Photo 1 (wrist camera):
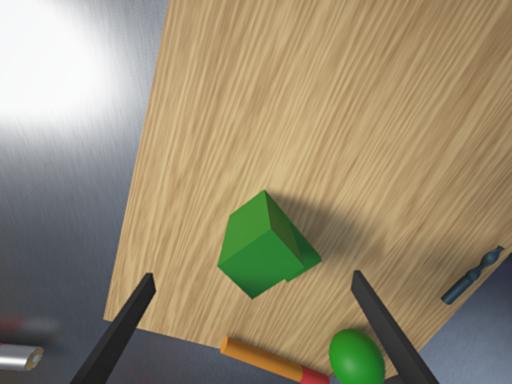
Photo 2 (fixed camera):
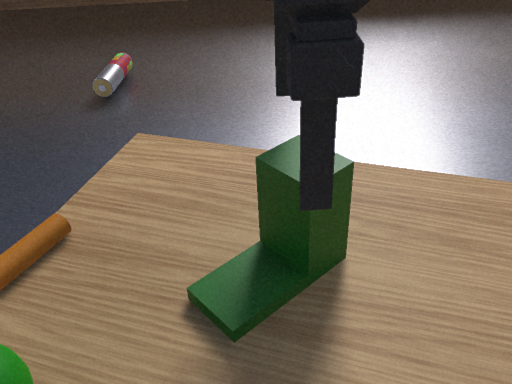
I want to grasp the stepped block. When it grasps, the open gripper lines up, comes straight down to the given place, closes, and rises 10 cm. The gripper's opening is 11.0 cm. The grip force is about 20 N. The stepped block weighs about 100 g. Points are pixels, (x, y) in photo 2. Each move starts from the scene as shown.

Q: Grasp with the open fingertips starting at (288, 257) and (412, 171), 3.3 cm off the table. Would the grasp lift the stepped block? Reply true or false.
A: false

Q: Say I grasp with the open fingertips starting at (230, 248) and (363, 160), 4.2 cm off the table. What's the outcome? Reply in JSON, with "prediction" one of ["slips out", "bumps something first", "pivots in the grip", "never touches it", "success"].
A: {"prediction": "success"}

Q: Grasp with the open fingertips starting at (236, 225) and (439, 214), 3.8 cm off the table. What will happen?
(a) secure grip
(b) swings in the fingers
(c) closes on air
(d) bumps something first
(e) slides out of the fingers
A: e
